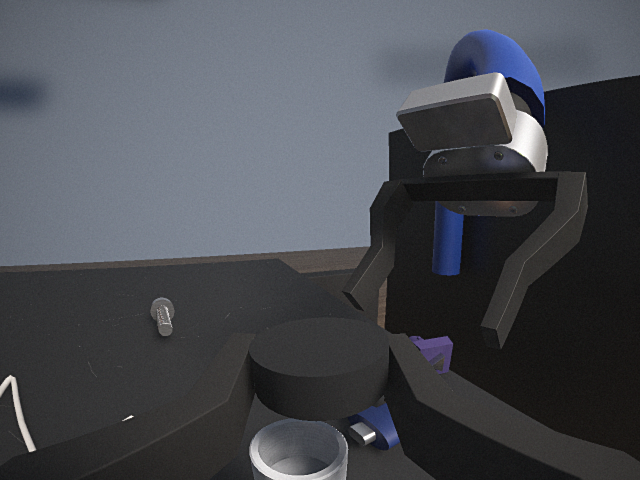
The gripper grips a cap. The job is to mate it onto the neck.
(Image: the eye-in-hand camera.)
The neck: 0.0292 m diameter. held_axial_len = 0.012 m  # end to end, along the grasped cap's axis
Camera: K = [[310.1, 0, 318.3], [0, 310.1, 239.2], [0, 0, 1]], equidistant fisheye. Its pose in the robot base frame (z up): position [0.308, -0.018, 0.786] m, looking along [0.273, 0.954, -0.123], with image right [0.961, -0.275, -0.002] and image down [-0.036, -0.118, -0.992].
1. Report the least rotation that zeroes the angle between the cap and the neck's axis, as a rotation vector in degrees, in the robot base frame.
[2, 2, 0]

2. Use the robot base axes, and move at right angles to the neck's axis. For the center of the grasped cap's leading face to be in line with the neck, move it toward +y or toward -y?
+y

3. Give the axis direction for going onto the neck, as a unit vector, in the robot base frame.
[0.00, 0.00, -1.00]

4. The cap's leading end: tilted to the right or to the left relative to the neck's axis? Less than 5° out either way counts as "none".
none

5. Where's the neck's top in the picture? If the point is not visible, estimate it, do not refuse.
[298, 446]

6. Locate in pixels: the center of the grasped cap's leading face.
[321, 381]

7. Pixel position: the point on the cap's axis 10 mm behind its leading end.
[319, 347]

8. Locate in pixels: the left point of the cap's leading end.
[255, 383]

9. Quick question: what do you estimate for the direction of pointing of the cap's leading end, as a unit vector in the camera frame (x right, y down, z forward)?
[0.05, 0.99, 0.10]

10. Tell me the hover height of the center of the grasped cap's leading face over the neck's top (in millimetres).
24

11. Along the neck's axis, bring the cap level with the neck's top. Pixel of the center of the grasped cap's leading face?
[321, 446]

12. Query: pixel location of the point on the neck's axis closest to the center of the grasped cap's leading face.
[295, 380]

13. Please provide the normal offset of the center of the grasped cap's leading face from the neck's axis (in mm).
7
